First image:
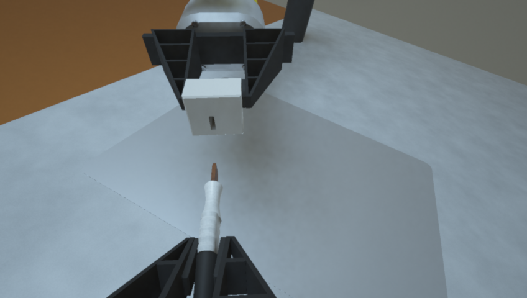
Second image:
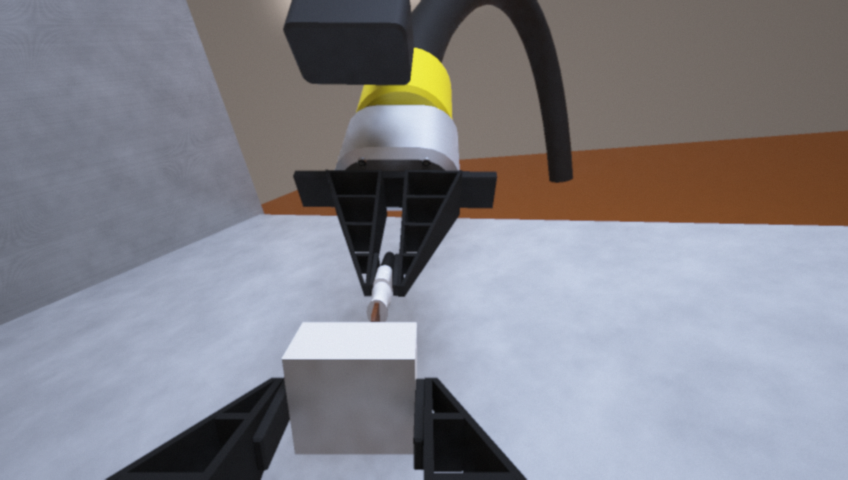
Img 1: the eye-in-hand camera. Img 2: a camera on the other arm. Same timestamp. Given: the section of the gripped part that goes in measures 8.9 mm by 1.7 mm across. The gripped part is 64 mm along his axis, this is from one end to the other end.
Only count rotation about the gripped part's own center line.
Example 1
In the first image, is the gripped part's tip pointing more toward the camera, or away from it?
away
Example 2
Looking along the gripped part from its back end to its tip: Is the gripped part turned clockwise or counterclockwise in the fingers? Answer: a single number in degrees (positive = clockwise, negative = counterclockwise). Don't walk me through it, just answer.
0
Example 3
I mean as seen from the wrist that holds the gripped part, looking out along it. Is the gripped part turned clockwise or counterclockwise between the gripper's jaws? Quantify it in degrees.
0 deg
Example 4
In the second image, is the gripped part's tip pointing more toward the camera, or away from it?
toward
